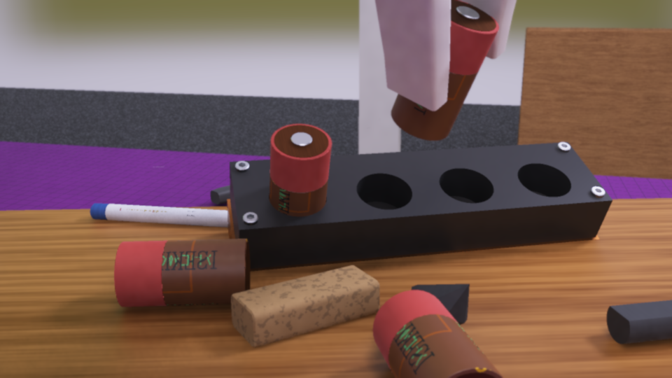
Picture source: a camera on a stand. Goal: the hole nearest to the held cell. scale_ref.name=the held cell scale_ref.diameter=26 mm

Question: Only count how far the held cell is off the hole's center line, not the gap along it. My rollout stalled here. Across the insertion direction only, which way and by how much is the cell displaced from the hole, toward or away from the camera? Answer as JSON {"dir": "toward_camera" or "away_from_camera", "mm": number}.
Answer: {"dir": "toward_camera", "mm": 6}

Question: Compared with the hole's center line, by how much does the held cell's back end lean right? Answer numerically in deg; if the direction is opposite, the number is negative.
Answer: 11

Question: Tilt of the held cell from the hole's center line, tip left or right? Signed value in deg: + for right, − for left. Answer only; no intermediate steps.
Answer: -11

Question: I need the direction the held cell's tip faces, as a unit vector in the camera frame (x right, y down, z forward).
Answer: [-0.28, 0.74, 0.61]

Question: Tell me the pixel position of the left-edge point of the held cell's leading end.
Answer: (390, 112)

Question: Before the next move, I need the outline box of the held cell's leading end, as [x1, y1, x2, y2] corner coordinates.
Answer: [390, 104, 448, 141]

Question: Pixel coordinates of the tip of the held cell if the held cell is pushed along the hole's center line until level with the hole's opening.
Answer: (403, 202)

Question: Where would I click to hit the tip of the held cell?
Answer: (419, 122)

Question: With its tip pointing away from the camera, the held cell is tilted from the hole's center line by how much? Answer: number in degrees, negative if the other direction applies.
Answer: -3

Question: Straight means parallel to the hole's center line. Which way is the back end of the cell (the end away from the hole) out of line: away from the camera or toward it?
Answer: Away from the camera

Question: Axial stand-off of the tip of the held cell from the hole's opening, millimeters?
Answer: 45 mm

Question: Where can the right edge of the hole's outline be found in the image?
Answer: (412, 196)

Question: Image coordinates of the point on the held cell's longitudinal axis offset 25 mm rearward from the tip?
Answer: (442, 71)

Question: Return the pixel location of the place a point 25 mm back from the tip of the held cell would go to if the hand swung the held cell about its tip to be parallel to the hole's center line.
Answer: (430, 70)

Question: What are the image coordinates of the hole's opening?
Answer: (384, 190)
